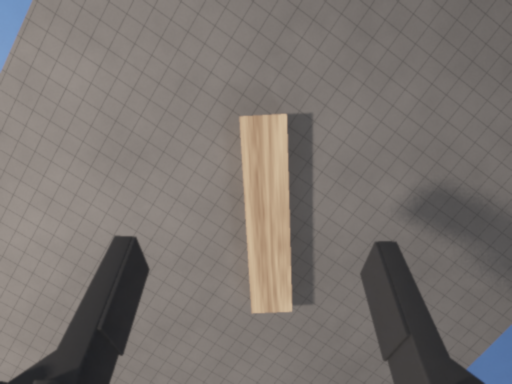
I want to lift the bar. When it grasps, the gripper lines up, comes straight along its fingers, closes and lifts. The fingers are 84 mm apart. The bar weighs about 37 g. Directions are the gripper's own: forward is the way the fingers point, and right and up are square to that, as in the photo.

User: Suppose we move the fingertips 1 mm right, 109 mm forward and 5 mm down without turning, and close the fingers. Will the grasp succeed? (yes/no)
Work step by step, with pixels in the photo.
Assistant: Open fingertips: [194, 117] and [323, 120]
Their height above the table: 10 mm
Way in: clear.
The fingers overlap it by 11 mm from their tips.
Width at the pads: 31 mm
Once gripped, the pads press on it head-on.
Weight: about 37 g
Center of mass: [267, 218]
The pads can hold that.
Answer: yes

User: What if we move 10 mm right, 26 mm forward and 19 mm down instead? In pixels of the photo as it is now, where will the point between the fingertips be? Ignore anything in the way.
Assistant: [276, 234]
